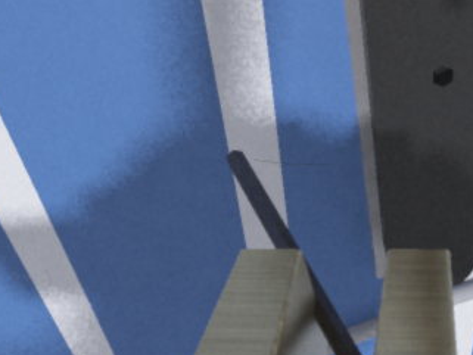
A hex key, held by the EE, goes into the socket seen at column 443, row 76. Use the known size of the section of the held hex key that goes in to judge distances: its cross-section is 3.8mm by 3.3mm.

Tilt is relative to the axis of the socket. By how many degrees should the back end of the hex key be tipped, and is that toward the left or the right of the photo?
18°, toward the left.
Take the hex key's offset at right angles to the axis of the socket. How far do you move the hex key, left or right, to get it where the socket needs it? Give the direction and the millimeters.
41 mm right
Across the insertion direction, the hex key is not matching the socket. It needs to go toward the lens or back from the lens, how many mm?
Toward the lens, 9 mm.
